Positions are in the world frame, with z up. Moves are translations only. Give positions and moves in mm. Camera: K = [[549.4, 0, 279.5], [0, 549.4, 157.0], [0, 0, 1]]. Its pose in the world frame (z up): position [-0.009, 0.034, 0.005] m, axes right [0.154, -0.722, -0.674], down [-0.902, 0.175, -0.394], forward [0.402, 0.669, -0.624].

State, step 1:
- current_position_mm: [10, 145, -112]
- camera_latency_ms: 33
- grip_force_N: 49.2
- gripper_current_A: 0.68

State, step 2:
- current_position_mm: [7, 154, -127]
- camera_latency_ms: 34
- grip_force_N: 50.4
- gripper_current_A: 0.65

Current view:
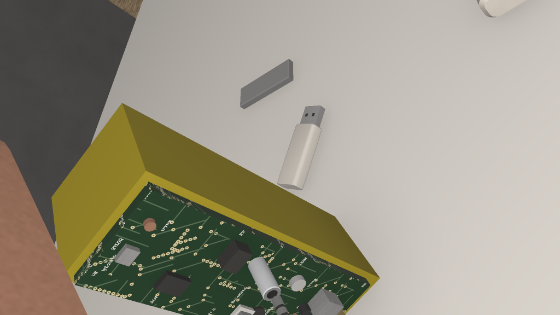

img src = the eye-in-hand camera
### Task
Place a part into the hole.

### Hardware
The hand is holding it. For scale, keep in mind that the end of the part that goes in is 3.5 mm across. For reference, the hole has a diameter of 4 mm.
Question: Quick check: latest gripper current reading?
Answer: 0.65 A

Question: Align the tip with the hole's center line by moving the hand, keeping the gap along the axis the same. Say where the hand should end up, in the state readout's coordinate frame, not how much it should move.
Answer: [7, 154, -127]
